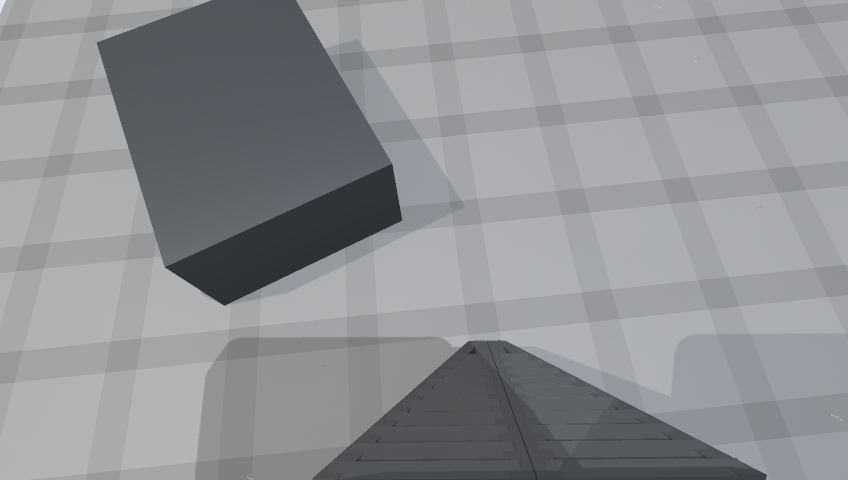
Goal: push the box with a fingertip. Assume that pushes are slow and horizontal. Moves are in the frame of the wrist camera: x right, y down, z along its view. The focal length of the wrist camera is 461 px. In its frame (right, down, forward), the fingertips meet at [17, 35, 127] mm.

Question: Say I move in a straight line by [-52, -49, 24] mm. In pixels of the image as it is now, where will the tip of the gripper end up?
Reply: [319, 199]

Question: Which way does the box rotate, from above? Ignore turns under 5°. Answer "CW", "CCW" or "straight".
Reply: straight
